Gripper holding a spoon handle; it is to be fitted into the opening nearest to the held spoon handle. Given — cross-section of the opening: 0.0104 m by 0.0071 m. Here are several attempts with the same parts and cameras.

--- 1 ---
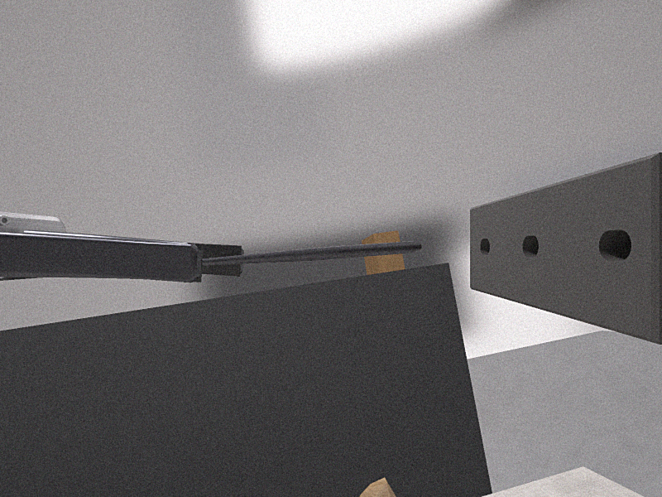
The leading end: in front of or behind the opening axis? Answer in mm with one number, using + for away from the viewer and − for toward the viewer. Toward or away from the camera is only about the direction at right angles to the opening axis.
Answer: 4

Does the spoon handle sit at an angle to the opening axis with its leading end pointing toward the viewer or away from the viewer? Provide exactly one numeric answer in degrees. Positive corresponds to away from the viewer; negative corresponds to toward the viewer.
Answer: 16

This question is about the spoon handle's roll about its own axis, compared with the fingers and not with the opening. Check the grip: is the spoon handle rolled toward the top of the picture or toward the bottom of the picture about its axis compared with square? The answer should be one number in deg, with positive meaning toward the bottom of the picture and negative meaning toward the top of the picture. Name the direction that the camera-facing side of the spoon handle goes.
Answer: 2

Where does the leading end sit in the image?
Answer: (418, 246)

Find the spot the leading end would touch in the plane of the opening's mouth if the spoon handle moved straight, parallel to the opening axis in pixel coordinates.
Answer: (481, 246)

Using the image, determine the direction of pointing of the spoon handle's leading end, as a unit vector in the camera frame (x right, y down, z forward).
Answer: [0.96, -0.07, 0.28]

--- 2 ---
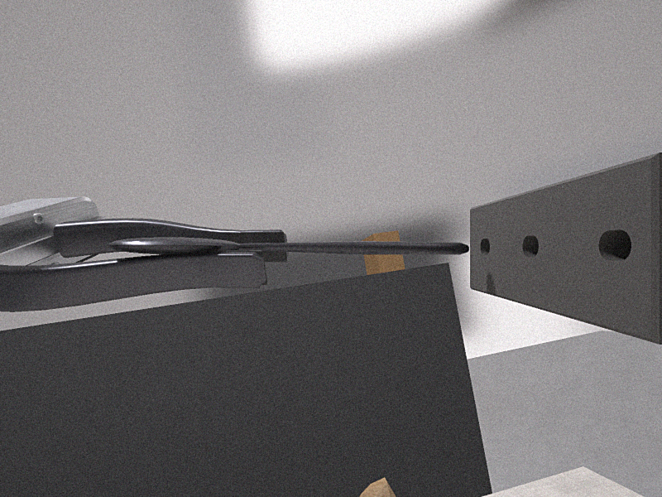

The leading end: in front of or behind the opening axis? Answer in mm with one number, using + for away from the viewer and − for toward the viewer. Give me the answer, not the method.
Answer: -2

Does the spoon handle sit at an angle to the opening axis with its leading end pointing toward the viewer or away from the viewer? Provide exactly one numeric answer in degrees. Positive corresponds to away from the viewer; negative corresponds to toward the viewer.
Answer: 16

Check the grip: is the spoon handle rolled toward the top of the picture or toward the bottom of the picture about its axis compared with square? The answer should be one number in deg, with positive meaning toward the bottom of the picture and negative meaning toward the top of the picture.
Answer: -24

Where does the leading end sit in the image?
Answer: (465, 248)

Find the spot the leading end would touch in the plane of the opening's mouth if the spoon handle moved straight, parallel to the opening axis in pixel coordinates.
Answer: (486, 248)

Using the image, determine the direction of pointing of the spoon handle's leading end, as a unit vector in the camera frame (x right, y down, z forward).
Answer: [0.96, 0.01, 0.27]

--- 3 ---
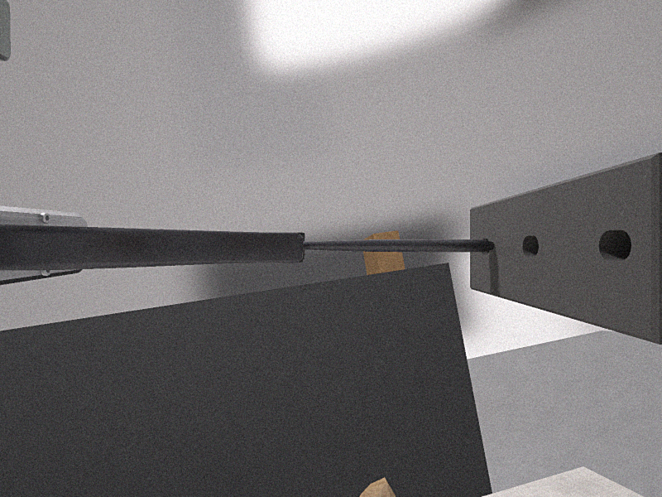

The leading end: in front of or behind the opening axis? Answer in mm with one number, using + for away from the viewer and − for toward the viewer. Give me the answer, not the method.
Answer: -8

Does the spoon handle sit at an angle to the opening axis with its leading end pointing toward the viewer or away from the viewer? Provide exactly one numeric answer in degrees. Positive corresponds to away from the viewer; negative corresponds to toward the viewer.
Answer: -3

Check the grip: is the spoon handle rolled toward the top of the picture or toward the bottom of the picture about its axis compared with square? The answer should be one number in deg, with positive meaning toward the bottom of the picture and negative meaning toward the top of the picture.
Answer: 0

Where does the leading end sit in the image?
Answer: (491, 245)

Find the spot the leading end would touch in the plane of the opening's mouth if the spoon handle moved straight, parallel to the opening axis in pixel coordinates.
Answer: (492, 245)

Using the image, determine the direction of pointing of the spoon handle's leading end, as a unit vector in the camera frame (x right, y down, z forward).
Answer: [1.00, 0.00, -0.06]

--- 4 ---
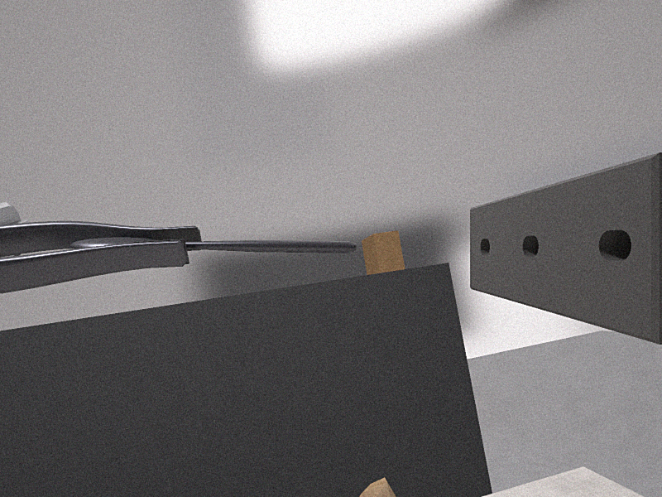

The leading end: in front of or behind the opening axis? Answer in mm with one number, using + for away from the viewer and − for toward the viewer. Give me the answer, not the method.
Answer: 11

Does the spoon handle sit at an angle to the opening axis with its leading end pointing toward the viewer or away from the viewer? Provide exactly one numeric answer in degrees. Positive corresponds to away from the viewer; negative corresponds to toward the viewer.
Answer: -4

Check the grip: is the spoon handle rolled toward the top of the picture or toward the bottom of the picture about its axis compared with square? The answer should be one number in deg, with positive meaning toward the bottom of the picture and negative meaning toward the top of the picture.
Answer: -12

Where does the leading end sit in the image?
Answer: (356, 247)

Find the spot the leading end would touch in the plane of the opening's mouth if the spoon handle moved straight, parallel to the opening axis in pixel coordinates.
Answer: (475, 247)

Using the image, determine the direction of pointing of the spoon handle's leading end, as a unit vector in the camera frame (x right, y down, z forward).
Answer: [1.00, 0.01, -0.07]

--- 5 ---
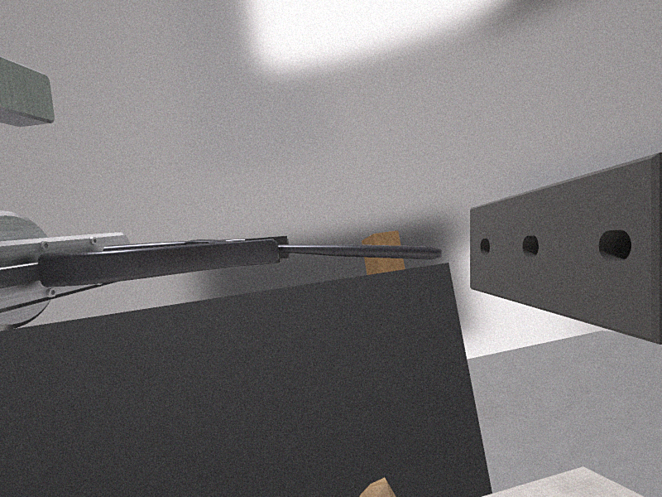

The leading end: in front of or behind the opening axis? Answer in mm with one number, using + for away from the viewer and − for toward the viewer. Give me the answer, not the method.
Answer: -3

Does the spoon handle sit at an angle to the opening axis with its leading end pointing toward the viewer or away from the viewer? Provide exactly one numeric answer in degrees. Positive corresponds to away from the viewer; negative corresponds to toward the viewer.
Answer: -22

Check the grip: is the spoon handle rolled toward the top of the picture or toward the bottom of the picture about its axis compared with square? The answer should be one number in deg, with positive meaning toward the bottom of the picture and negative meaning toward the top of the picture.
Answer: -15

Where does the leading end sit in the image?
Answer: (441, 253)

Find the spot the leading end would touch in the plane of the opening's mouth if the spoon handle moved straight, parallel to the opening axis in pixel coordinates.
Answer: (487, 253)

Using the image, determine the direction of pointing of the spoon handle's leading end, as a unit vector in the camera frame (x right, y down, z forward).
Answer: [0.93, 0.03, -0.38]

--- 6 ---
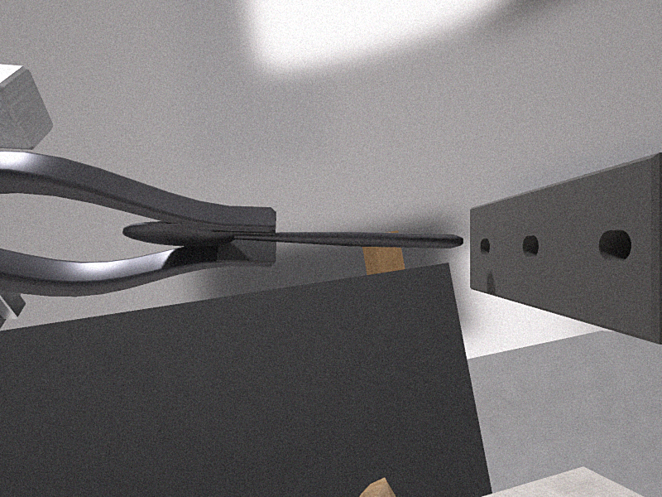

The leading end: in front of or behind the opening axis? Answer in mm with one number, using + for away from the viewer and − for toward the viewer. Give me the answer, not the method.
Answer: -3

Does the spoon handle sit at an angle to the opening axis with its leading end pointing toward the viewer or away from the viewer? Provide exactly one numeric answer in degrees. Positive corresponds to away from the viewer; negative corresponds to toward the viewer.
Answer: 7

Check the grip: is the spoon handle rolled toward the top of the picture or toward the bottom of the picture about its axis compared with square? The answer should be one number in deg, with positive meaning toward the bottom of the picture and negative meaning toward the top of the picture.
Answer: 31

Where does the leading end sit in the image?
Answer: (460, 241)

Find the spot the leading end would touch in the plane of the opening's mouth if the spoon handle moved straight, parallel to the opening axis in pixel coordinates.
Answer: (487, 241)

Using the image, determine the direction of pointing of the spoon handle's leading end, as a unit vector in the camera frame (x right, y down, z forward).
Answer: [0.99, 0.02, 0.11]

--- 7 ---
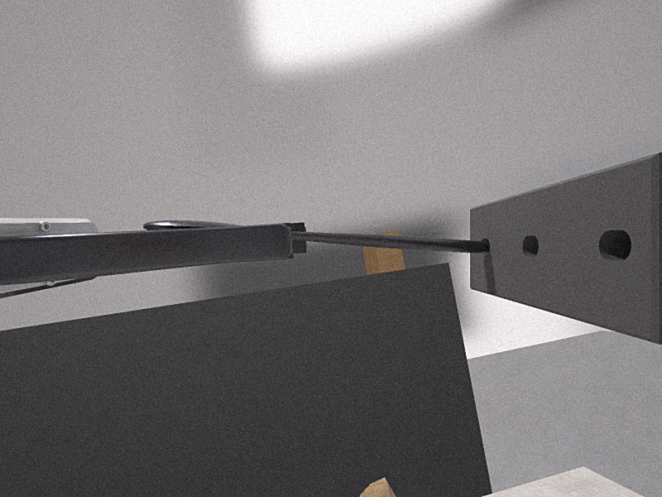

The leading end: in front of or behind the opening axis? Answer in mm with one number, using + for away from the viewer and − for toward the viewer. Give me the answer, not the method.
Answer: -1

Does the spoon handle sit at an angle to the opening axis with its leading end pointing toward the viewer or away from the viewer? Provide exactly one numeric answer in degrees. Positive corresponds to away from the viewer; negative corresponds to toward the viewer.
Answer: 11

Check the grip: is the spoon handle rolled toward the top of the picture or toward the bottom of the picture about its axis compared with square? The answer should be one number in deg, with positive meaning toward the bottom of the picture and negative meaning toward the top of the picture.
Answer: -7

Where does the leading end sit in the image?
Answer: (484, 247)

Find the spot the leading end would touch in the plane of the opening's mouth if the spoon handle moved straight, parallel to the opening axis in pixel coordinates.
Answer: (486, 247)

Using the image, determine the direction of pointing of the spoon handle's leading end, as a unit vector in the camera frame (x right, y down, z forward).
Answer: [0.98, 0.06, 0.19]

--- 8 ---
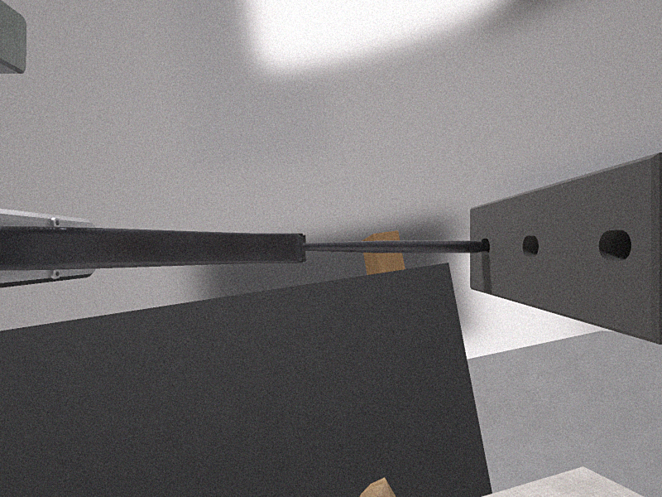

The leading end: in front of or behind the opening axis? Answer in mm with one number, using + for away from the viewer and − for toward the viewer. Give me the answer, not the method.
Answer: 0

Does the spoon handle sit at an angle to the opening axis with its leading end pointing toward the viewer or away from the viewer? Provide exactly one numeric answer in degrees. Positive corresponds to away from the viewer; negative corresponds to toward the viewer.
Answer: 0

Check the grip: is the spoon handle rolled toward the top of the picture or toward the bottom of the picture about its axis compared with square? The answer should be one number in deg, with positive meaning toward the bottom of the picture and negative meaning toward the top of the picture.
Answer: 0

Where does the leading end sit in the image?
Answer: (484, 246)

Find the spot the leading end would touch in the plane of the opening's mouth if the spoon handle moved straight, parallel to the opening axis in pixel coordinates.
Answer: (484, 246)

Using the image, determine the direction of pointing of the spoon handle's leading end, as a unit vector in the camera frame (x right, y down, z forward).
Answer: [1.00, 0.00, 0.00]
